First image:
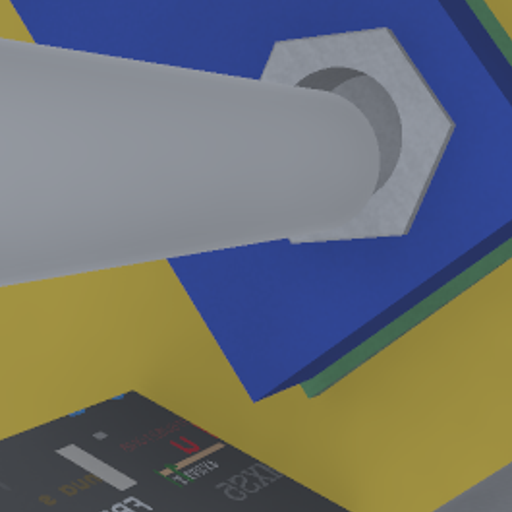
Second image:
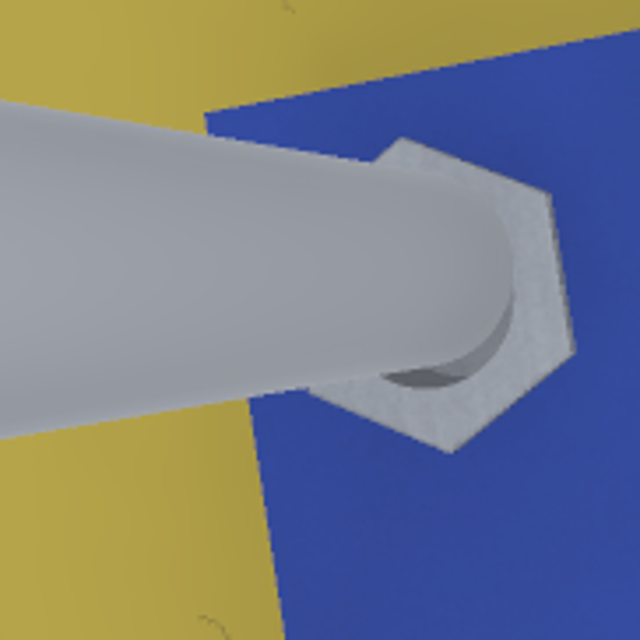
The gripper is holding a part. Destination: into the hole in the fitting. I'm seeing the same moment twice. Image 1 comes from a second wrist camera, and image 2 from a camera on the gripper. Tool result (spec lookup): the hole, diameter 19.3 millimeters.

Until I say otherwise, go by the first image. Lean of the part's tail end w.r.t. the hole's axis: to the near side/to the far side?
near side
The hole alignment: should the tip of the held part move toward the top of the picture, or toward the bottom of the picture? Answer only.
up
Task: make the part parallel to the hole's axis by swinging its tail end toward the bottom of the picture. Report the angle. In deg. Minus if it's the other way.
0
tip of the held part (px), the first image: [311, 161]
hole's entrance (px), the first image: [336, 136]
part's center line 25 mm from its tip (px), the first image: [235, 161]
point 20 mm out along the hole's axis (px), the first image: [277, 132]
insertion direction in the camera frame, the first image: [0.30, 0.03, 0.95]
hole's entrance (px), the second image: [423, 295]
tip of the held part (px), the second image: [420, 269]
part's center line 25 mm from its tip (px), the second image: [319, 269]
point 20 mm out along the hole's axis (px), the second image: [357, 304]
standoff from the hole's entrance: 7.5 mm
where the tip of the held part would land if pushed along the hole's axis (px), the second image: [443, 267]
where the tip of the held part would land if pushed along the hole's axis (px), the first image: [332, 161]
